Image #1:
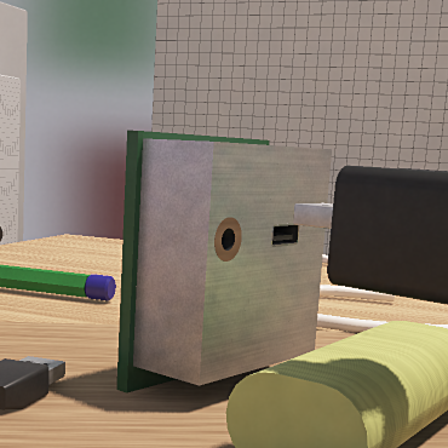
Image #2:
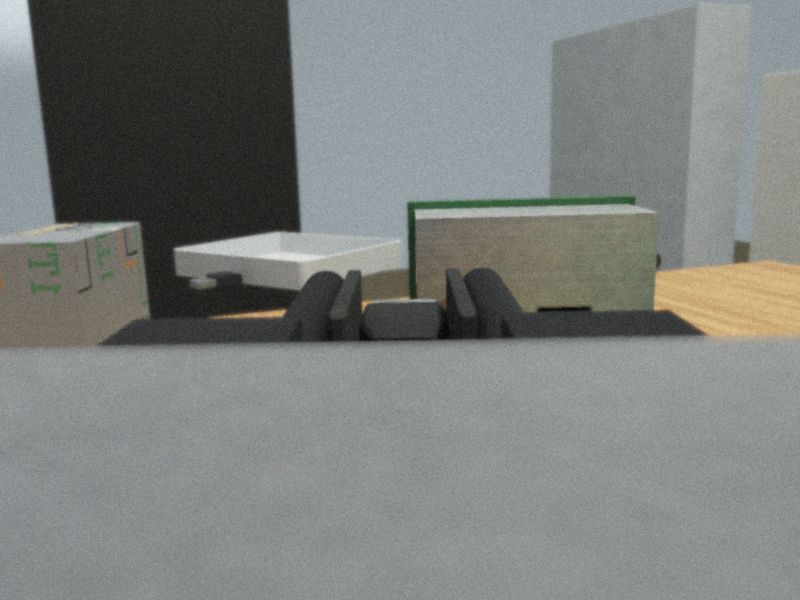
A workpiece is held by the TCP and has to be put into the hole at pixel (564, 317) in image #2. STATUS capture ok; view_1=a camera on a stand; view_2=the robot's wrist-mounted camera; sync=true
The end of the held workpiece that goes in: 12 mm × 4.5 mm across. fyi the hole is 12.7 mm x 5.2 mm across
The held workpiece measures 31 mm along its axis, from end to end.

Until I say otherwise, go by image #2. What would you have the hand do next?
Move the workpiece 38.0 mm right and 8.7 mm down in the image. Then guide it straight in.
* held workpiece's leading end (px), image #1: [308, 213]
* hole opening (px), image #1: [285, 234]
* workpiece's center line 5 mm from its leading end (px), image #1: [327, 215]
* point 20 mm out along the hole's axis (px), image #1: [348, 242]
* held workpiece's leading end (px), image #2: [404, 310]
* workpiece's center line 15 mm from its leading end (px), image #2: [404, 329]
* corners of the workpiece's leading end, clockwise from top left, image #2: [373, 299], [435, 298], [435, 320], [374, 322]
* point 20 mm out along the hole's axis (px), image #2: [584, 340]
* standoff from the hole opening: 30.1 mm
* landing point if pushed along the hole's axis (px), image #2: [405, 281]
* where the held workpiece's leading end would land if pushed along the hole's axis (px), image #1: [202, 202]
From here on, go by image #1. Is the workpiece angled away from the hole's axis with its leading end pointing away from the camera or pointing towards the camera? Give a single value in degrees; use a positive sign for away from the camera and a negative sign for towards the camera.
0.0
